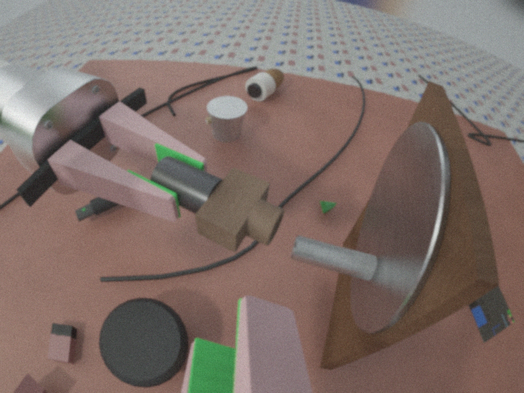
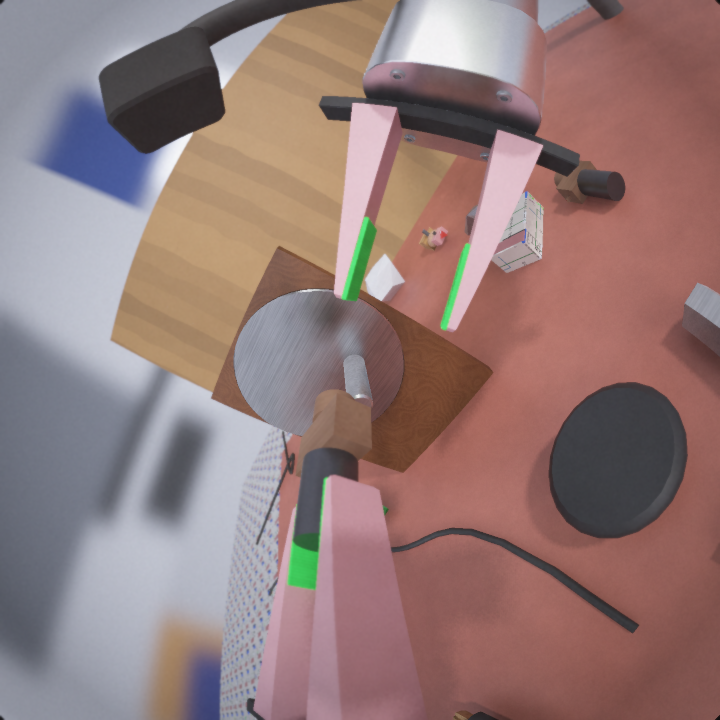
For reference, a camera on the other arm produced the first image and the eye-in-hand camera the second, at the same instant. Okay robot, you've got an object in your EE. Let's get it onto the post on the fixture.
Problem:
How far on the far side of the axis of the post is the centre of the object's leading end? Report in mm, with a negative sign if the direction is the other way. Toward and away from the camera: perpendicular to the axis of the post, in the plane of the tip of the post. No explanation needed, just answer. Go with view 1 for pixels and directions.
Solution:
-13
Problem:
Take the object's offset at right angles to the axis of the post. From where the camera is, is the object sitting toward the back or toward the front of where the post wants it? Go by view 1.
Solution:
front
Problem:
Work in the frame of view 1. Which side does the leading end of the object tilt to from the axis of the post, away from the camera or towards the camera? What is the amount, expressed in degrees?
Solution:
5 degrees towards
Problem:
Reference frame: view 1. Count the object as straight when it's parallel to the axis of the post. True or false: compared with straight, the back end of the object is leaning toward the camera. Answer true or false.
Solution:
false
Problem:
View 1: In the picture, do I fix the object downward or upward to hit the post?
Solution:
Fix it downward in the picture.
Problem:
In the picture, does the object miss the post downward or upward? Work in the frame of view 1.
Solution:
It misses upward in the picture.
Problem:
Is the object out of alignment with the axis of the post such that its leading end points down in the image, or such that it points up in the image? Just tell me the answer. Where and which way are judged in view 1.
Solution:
down
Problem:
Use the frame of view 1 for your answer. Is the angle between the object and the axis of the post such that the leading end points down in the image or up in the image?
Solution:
down
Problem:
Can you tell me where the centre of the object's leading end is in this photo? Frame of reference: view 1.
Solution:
(276, 227)
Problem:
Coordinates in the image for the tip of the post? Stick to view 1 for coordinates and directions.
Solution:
(293, 246)
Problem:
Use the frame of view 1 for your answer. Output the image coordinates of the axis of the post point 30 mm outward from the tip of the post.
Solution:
(229, 227)
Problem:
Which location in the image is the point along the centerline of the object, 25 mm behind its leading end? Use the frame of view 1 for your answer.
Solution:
(222, 203)
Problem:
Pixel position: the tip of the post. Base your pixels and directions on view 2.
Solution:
(360, 406)
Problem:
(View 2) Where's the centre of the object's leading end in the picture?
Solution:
(335, 403)
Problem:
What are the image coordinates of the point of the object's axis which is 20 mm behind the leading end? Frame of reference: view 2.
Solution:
(332, 443)
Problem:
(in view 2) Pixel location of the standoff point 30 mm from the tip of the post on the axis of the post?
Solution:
(367, 455)
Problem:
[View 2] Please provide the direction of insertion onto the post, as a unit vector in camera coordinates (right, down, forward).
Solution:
[-0.09, -0.49, 0.87]
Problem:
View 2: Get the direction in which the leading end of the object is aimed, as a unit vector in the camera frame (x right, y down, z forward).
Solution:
[0.00, -0.61, 0.79]
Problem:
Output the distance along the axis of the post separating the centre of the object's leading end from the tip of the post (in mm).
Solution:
9
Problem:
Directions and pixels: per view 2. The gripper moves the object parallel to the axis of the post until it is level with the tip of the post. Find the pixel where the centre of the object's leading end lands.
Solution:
(334, 390)
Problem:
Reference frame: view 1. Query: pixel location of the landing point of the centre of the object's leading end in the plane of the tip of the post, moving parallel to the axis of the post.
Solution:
(298, 234)
